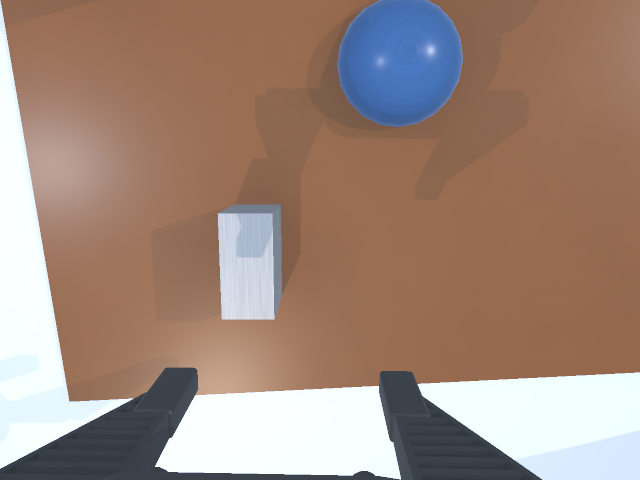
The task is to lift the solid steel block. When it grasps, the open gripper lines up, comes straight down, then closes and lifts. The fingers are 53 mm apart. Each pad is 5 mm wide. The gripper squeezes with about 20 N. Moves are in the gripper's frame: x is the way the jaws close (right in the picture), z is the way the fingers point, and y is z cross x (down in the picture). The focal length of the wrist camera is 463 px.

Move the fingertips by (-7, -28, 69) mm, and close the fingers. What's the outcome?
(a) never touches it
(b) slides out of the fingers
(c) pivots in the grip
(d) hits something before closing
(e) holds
e

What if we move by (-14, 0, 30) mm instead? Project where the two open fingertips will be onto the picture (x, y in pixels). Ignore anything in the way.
(182, 338) and (330, 340)

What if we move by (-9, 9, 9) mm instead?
(177, 393) and (345, 396)

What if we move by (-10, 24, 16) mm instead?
(184, 422) and (341, 424)

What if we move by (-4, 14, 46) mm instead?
(220, 356) and (354, 358)

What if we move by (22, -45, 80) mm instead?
(293, 201) and (412, 203)

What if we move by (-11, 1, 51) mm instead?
(204, 320) and (336, 322)

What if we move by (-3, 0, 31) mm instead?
(214, 338) and (361, 340)

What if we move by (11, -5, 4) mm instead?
(238, 356) and (415, 359)
